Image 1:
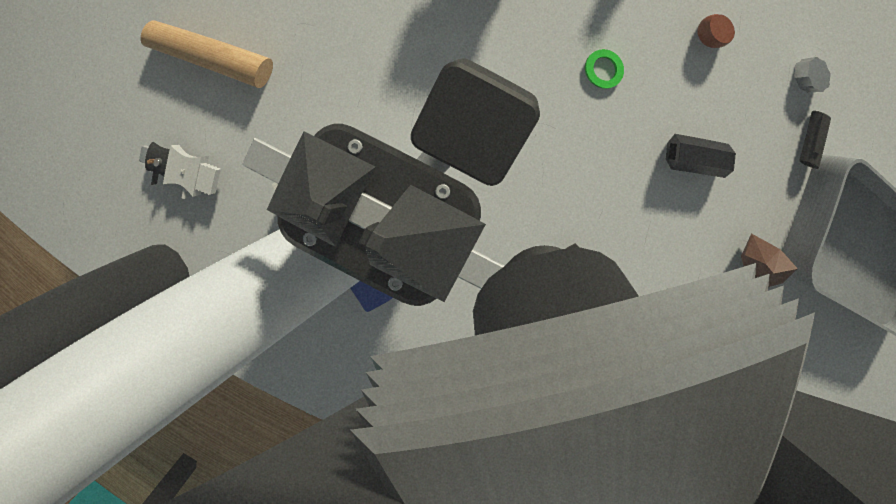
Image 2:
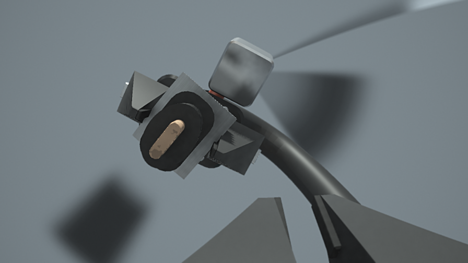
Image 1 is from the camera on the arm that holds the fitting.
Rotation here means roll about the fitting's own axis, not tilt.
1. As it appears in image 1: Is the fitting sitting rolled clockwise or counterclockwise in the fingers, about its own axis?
counterclockwise

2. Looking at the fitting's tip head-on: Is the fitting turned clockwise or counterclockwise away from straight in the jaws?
clockwise

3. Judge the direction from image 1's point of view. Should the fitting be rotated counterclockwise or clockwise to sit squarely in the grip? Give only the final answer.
clockwise
